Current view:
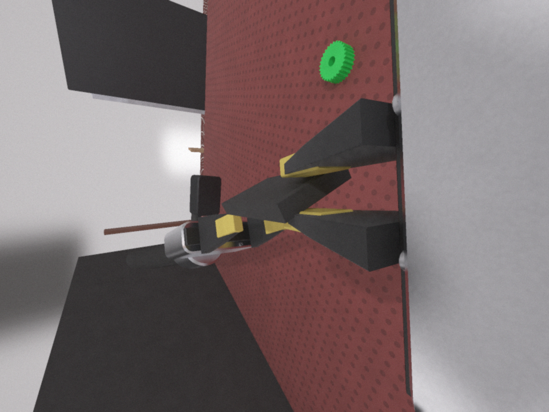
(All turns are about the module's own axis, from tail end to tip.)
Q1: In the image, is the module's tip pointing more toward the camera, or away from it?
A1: Away

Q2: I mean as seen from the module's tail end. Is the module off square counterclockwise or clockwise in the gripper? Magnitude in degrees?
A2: 24.3° counterclockwise

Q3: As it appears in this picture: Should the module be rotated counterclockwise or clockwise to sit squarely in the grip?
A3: Clockwise
